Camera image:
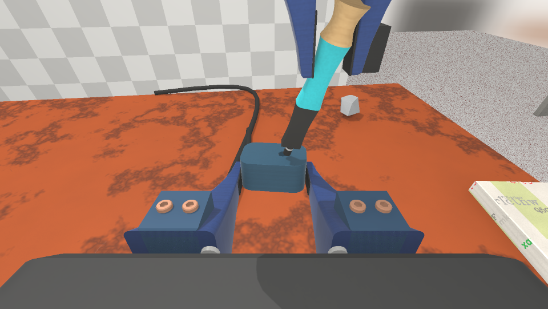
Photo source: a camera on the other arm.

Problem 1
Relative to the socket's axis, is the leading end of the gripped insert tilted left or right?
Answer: left

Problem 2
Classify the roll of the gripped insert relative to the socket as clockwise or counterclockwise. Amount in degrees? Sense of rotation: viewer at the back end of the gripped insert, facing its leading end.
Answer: Hard to tell from this view: somewhere between 27° clockwise and 23° counterclockwise. I'd look again from closer, or from another side.

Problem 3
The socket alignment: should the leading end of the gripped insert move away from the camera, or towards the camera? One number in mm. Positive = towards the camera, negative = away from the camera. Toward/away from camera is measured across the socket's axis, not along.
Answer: -3

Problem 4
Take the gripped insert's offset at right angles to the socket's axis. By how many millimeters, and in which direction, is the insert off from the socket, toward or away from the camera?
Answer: 3 mm toward the camera

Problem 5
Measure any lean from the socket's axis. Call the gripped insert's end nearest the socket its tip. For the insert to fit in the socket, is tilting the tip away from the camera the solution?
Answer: No

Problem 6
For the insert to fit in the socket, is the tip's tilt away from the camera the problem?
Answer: Yes

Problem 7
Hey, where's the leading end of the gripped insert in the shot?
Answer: x=286, y=153

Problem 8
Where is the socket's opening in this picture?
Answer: x=282, y=153

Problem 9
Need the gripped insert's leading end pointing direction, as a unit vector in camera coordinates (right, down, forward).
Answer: [-0.22, 0.61, 0.76]

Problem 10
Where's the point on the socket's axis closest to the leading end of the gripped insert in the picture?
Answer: x=282, y=149

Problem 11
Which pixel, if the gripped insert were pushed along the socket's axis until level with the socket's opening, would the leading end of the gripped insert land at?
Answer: x=286, y=157
